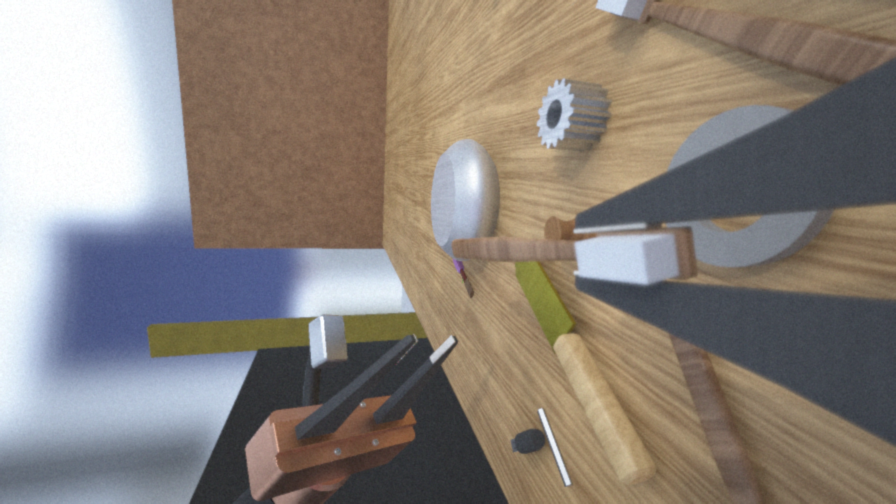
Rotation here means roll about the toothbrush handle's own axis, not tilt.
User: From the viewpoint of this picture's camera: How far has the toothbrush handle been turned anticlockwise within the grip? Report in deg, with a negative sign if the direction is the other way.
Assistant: 11

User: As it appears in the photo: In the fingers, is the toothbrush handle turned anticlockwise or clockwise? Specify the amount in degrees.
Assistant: 11° anticlockwise

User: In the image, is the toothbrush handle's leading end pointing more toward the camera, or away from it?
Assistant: away

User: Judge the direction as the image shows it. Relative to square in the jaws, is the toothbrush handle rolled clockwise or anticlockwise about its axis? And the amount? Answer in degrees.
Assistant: 11° anticlockwise

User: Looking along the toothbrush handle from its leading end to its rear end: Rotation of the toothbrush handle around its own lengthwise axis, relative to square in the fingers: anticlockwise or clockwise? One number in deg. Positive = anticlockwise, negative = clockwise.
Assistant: -11
